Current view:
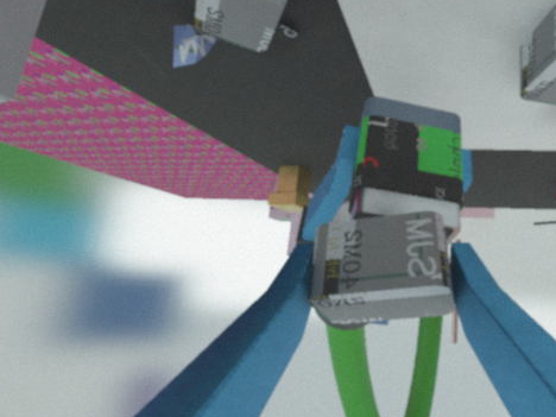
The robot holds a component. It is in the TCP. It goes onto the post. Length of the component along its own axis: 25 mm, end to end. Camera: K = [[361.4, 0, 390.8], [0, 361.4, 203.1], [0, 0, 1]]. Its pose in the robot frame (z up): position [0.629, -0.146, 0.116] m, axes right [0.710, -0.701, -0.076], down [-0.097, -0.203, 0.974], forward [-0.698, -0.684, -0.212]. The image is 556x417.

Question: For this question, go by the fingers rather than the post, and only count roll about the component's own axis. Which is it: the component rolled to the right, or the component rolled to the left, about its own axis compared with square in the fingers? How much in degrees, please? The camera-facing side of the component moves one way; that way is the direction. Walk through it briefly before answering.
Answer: Across its leading end, its midline runs from (325,243) to (444,229)
Square in the fingers, that would run from (321,237) to (444,236)
So it's rolled about 12° to the left
Answer: left, 12°
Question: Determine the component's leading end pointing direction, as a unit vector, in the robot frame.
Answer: [-0.34, -0.21, -0.92]
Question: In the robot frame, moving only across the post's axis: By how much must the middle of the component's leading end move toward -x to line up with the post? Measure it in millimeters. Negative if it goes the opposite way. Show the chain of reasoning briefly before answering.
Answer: Move to the right ≈ 7.0 mm, along [0.71, -0.70, -0.01]
Move further from the camera ≈ 5.1 mm, along [-0.67, -0.68, 0.32]
x: 7.0 × 0.71 + 5.1 × -0.67 = 1.6 mm
Answer: -1.6
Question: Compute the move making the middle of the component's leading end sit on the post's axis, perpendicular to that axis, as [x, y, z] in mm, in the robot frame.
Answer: [1.5, -8.4, 1.6]
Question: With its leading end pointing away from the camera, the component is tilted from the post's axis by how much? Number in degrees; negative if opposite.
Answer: +5
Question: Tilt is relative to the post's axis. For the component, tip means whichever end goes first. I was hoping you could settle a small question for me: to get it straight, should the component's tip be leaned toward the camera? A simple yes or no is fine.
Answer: Yes
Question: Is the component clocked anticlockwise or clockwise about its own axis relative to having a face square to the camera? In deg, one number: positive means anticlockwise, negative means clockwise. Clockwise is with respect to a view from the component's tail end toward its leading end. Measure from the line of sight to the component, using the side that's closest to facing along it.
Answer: +12
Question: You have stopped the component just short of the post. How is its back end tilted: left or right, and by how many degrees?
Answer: Right, 5°
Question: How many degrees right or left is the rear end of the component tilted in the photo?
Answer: 5° right.
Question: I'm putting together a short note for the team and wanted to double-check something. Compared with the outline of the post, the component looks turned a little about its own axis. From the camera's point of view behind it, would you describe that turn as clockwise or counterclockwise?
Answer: Counterclockwise
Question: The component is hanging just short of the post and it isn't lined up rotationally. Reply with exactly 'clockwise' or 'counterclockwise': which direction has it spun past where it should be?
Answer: counterclockwise
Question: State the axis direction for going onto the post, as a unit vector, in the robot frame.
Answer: [-0.23, -0.22, -0.95]
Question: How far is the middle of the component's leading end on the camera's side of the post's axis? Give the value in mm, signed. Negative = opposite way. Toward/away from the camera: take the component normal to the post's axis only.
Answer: +5.1
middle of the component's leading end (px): (383,236)
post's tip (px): (403,232)
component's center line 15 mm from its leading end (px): (383,276)
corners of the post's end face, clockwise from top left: (355,210), (463,227), (442,251), (347,237)
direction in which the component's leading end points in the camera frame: [-0.02, -0.82, 0.58]
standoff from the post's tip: 4.6 mm
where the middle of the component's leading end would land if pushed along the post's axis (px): (384,225)
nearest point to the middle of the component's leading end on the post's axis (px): (402,244)
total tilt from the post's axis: 6°
